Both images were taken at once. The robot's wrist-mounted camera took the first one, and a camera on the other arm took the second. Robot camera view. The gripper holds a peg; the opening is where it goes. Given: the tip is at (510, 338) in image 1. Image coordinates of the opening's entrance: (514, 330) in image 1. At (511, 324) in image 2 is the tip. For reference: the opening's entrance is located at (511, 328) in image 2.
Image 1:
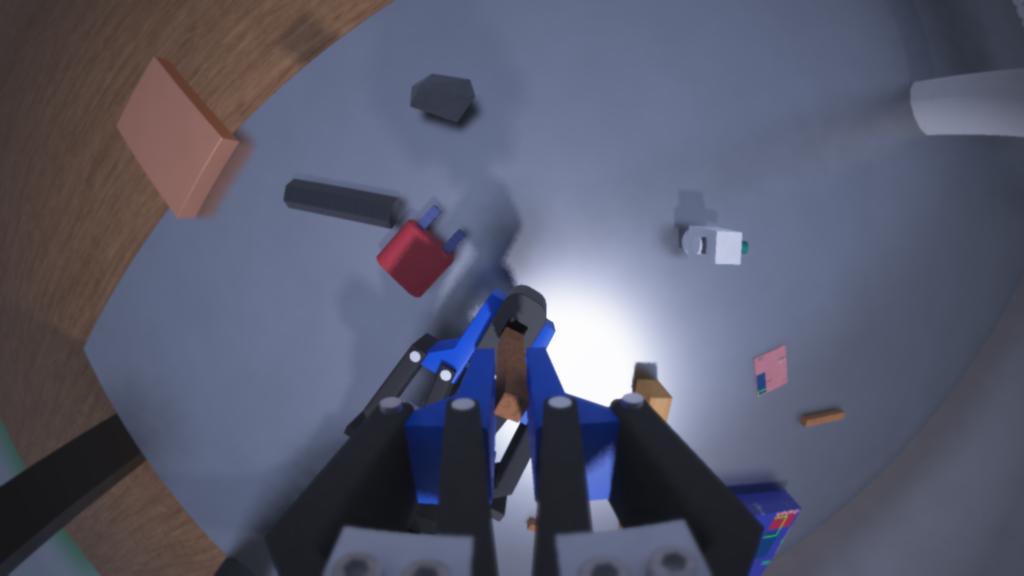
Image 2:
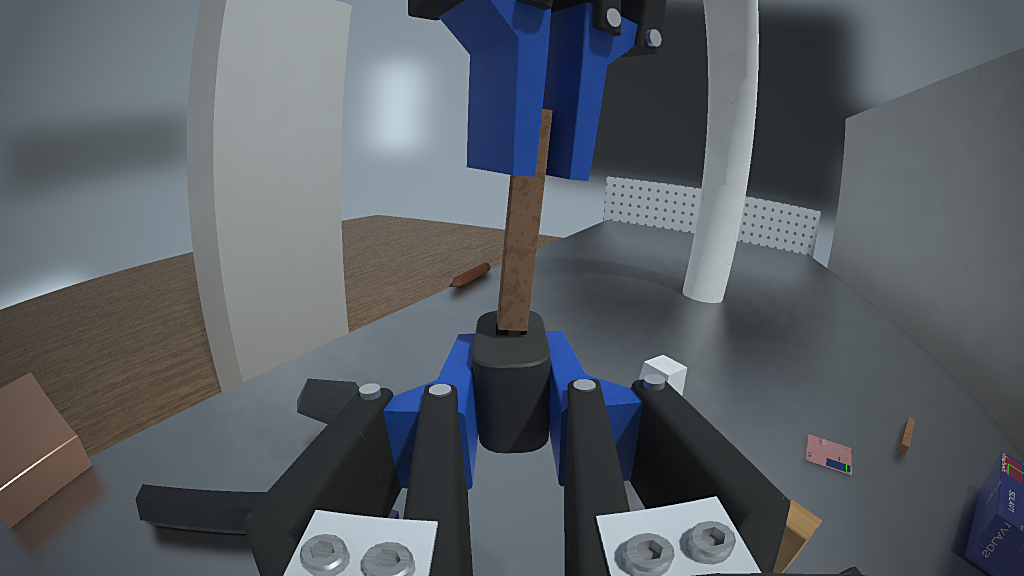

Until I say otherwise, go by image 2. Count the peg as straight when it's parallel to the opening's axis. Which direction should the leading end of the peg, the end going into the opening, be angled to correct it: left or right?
right

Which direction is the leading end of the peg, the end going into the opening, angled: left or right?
left

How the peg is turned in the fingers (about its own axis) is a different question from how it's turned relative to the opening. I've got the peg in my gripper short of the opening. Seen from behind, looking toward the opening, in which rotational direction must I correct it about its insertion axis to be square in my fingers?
Counter-clockwise

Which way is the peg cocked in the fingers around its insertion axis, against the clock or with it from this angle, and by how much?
With the clock, 27°

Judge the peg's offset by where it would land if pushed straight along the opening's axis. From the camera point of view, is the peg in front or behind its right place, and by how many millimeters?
In front, 3 mm

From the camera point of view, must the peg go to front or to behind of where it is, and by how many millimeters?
To behind, 3 mm

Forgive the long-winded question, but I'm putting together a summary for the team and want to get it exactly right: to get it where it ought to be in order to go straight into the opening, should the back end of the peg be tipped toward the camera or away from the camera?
Away

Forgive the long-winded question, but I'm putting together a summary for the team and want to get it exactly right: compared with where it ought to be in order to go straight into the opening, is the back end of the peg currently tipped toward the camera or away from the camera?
Toward
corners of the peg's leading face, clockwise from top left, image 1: (506, 326), (523, 334), (514, 350), (497, 342)
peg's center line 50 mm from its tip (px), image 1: (511, 401)
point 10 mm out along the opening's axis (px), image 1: (512, 337)
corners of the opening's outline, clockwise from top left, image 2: (495, 323), (526, 322), (527, 334), (494, 335)
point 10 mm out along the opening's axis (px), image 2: (509, 293)
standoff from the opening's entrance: 3 mm
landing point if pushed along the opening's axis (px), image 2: (511, 333)
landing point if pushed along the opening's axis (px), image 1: (511, 337)

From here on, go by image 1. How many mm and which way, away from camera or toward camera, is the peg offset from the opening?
3 mm away from the camera.

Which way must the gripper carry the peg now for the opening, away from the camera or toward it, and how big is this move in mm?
Toward the camera, 3 mm.
